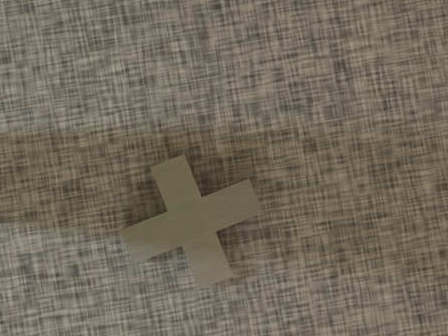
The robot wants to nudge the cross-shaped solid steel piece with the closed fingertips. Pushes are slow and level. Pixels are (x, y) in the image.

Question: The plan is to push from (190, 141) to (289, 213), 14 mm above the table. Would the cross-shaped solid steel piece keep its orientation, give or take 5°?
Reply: No.
